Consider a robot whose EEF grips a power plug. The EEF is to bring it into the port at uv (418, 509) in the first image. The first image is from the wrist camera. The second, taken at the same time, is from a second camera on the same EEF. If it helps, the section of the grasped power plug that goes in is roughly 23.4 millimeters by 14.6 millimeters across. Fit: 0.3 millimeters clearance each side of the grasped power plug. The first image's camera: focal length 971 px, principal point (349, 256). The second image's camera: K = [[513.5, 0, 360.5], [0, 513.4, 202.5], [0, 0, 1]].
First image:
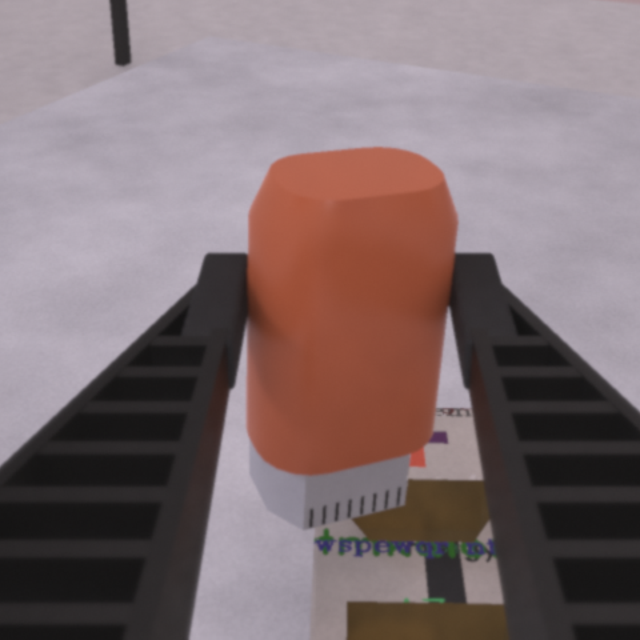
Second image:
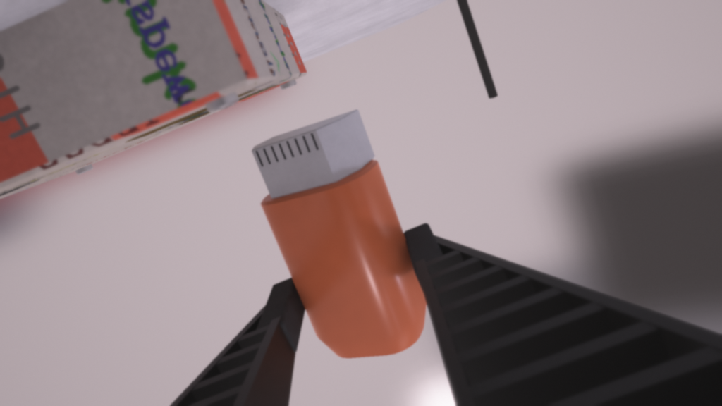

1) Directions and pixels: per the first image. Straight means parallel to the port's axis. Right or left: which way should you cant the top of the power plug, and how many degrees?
Left, 2 degrees
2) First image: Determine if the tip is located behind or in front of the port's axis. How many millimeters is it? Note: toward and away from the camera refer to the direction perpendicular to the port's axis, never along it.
in front, 8.8 mm
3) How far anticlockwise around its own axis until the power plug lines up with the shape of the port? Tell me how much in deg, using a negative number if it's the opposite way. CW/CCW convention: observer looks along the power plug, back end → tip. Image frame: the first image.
-23
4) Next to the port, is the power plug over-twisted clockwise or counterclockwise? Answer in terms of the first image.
counterclockwise
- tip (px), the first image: (336, 487)
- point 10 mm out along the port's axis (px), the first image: (422, 461)
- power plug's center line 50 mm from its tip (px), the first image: (356, 189)
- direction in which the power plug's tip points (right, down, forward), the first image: [-0.06, 0.89, 0.45]
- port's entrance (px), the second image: (227, 105)
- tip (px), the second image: (298, 131)
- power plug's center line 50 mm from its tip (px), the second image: (375, 327)
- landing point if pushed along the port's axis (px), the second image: (277, 82)
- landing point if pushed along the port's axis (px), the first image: (334, 541)
